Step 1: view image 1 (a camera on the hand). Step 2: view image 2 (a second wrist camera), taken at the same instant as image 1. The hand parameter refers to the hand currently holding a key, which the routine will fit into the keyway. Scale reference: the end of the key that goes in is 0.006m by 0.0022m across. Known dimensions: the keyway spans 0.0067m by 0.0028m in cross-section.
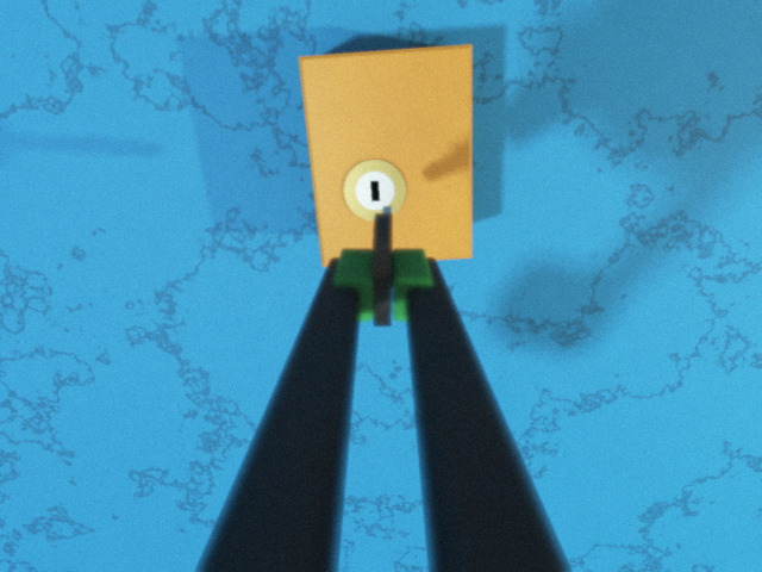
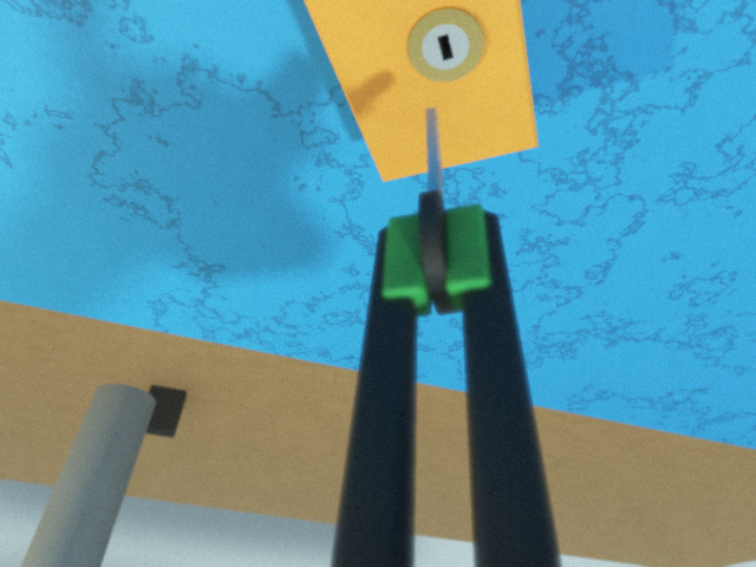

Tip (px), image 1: (387,208)
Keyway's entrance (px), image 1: (375,191)
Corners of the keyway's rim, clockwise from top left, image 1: (369,180), (378,180), (380,201), (371,201)
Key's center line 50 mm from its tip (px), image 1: (382,282)
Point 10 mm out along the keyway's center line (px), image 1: (374,198)
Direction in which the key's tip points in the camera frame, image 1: [0.03, -0.40, 0.92]
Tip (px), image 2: (432,112)
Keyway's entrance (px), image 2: (445,47)
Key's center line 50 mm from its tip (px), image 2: (440,278)
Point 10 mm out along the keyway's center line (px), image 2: (446,68)
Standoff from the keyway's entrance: 26.0 mm
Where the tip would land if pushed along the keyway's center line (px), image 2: (432,53)
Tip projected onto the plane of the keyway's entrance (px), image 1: (386,188)
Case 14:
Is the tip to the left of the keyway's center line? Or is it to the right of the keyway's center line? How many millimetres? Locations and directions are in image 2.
Left, 3.5 mm
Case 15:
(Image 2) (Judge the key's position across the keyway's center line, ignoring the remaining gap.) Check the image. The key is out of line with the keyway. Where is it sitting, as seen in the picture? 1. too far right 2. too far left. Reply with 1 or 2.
2
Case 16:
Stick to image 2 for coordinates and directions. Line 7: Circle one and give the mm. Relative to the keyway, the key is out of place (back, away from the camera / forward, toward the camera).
Back, away from the camera, 1.3 mm
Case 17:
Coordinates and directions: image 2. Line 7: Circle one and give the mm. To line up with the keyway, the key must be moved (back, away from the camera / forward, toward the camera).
Forward, toward the camera, 1.3 mm
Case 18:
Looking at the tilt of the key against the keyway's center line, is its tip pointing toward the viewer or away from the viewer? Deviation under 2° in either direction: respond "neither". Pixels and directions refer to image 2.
neither
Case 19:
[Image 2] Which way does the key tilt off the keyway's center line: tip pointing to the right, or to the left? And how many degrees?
Left, 1.3°
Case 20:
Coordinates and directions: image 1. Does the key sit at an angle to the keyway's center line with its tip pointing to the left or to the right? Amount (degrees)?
Right, 1.5°
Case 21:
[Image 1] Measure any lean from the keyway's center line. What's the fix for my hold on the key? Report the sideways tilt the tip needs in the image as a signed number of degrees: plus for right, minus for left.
-1.5°
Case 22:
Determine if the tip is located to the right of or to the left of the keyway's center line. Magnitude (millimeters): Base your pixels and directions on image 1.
Right, 3.7 mm
